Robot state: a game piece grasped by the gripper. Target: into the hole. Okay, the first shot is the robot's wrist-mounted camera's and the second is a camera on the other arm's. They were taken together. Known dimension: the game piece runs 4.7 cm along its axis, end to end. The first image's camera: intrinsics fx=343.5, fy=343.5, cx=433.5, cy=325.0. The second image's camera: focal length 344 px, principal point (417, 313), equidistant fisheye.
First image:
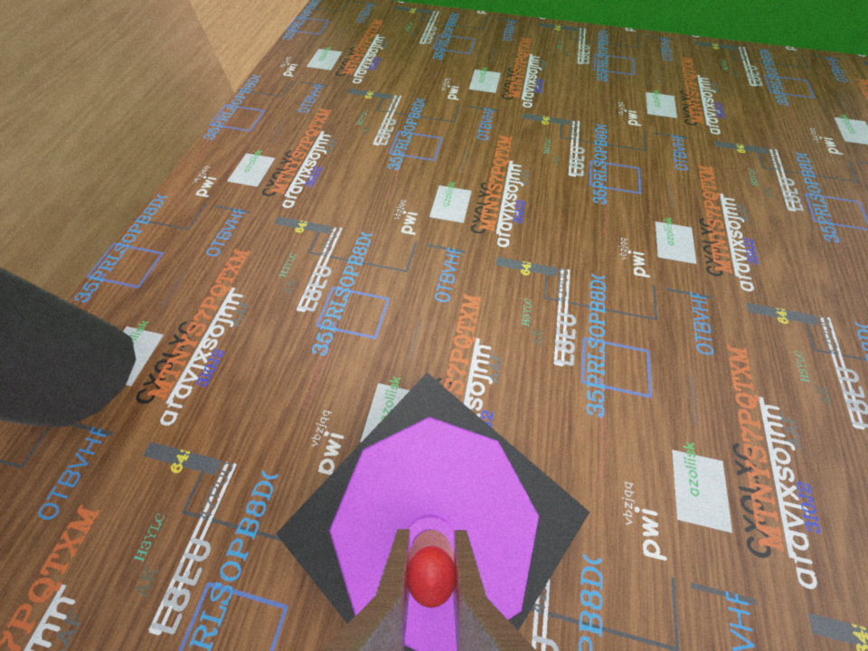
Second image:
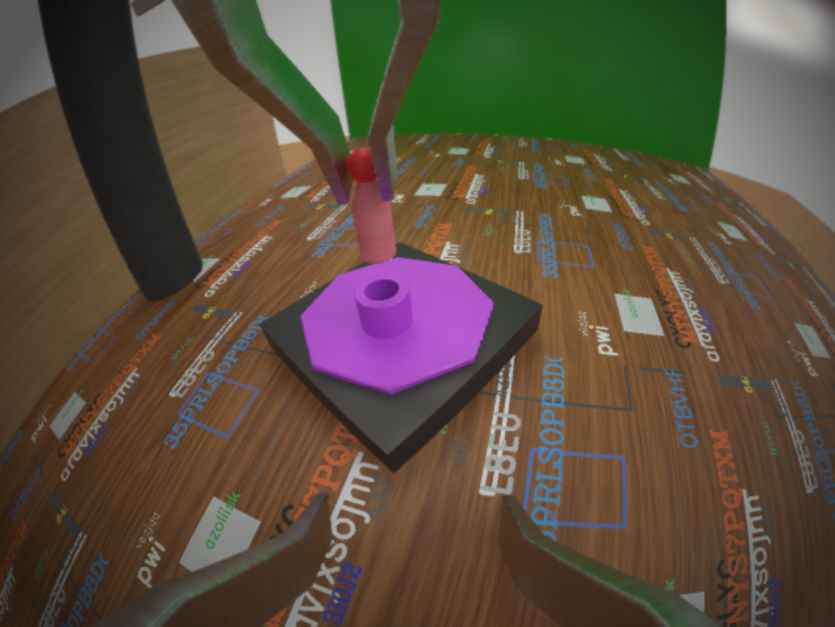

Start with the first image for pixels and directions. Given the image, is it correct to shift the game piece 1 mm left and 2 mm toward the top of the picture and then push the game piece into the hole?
No. That move goes the wrong way. Move the game piece 1 mm left and 2 mm toward the bottom of the picture. Then push it straight in.
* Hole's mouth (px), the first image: (429, 551)
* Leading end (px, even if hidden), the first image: (431, 553)
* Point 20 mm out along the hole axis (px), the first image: (429, 559)
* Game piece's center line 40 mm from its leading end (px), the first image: (431, 575)
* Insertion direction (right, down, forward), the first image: [0.00, 0.44, 0.90]
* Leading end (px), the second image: (378, 254)
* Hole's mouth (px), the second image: (381, 289)
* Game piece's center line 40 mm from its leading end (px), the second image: (364, 165)
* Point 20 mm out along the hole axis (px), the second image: (374, 251)
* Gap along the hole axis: 17 mm
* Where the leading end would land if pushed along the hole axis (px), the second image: (384, 287)
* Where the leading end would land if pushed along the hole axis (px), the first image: (431, 546)
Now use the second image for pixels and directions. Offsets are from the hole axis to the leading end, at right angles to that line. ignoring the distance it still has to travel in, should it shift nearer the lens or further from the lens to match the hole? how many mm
nearer the lens, 1 mm
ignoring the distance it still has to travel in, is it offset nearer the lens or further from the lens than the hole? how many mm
further from the lens, 1 mm
